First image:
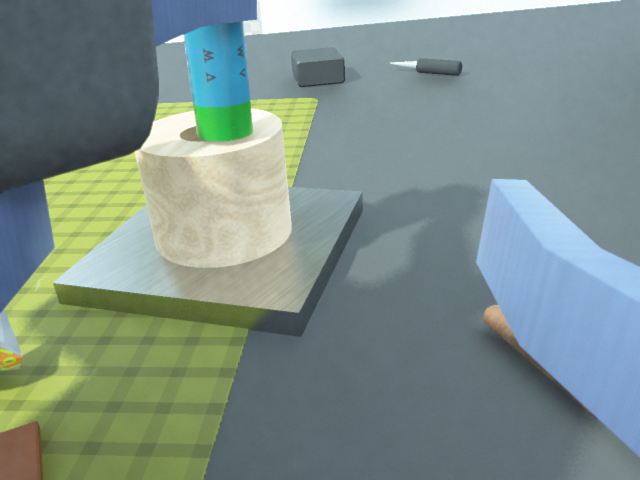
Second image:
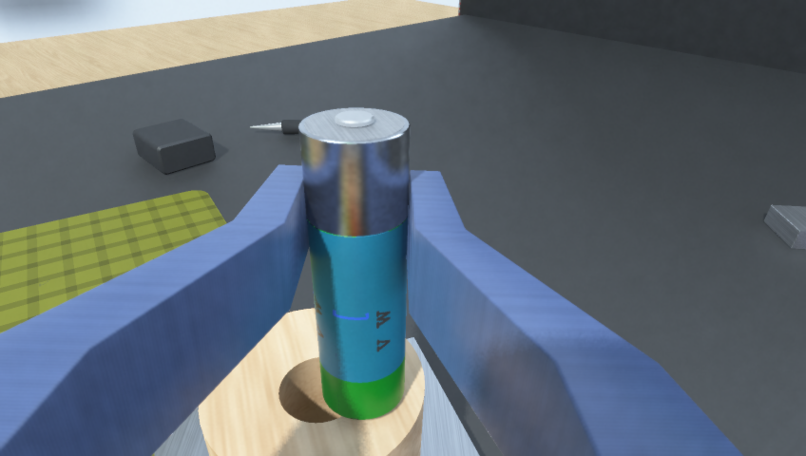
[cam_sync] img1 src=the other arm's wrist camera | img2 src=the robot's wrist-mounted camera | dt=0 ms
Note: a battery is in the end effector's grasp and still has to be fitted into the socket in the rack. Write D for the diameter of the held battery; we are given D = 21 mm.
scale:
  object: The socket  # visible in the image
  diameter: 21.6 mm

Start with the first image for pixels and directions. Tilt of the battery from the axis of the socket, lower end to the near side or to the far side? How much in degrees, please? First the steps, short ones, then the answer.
Lower end at [225, 133]
30 mm back along its center line: [215, 50]
If it were straight, that would be at [213, 51]
The difference has a component of 0.6 px to the far side
At about 0.56 px/mm, that's 0.6 / 0.56 = 1.1 mm
Its top leans asin(1.1 / 30) = 2° that way, so its lower end points to the near side
Final answer: Near side, 2 deg
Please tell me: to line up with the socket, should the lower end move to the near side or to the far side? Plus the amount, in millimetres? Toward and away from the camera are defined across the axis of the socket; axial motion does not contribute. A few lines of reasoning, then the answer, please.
The first image: lower end at [225, 133], socket at [207, 132]
The second image: lower end at [363, 387], socket at [321, 387]
Let g be the gap along the axis, d the offset away from the first image's camera, and s the offset to the right in the first image
s ≈ 6.7 mm
In the first image it looks -1.4 mm out along the axis: 0.95 g + 0.31 d = -1.4
In the second image it looks 10.7 mm across the axis (right is positive): -0.59 d + 0.81 s = 10.7
Solving: g = 1.4 mm, d = -8.9 mm
Final answer: Far side, 8.9 mm
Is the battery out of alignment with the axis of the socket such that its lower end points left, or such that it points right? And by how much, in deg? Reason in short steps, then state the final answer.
Lower end at [225, 133]
30 mm back along its center line: [215, 50]
If it were straight, that would be at [213, 51]
The difference has a component of 2.3 px right
At about 2.87 px/mm, that's 2.3 / 2.87 = 0.8 mm
Its top leans asin(0.8 / 30) = 2° that way, so its lower end points left
Final answer: Left, 2 deg
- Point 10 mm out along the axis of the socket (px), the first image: [203, 106]
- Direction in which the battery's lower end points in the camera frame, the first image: [0.04, 0.89, 0.45]
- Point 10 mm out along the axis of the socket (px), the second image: [318, 360]
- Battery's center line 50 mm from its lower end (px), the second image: [357, 215]
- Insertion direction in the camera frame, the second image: [-0.02, 0.85, 0.53]
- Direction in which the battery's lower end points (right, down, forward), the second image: [-0.01, 0.87, 0.49]
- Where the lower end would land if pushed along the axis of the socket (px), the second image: [363, 391]
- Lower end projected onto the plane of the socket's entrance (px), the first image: [226, 137]
